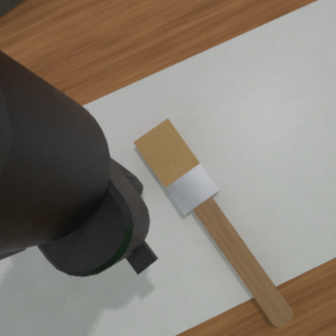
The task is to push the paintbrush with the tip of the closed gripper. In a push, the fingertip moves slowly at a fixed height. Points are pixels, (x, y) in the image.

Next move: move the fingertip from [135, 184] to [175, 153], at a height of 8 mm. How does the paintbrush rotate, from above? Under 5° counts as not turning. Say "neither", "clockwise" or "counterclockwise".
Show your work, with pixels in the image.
In the image, it goes mostly right.
The center of mass is at [207, 210].
The push's line passes above the center of mass.
Pushing right, above the center of mass, turns it clockwise.
Answer: clockwise
